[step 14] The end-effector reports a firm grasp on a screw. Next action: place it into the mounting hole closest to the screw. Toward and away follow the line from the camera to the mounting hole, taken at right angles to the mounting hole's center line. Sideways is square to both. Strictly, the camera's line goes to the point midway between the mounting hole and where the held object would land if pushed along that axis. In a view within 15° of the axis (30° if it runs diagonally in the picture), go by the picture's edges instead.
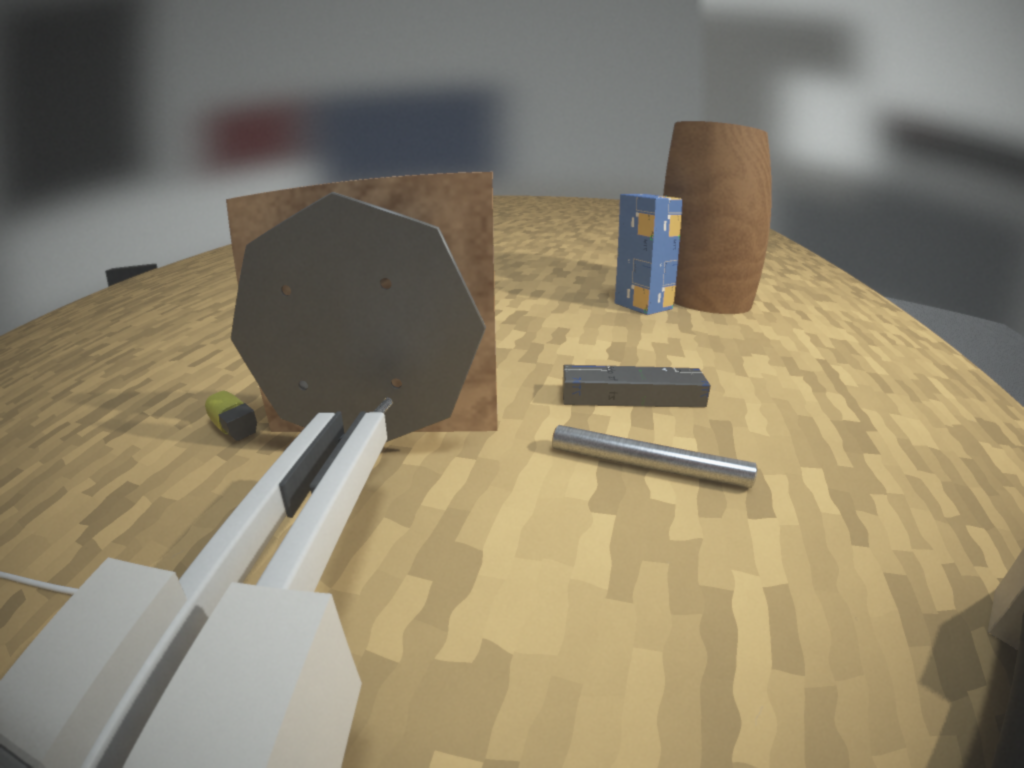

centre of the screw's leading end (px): (389,401)
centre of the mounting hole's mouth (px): (396,383)
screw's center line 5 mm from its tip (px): (381,409)
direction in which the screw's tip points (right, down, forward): [0.29, -0.49, 0.82]
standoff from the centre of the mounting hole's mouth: 4.1 mm
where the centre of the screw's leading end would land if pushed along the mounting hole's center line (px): (391,395)
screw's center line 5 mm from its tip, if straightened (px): (385,408)

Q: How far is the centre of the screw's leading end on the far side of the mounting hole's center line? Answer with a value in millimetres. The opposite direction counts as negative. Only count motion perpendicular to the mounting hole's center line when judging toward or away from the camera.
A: 4.9

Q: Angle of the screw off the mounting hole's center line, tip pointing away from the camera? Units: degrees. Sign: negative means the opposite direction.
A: -12.7

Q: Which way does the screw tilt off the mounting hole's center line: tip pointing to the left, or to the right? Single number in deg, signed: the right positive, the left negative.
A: 13.9

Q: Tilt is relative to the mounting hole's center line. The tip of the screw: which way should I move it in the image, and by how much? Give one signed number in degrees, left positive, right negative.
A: 13.9°
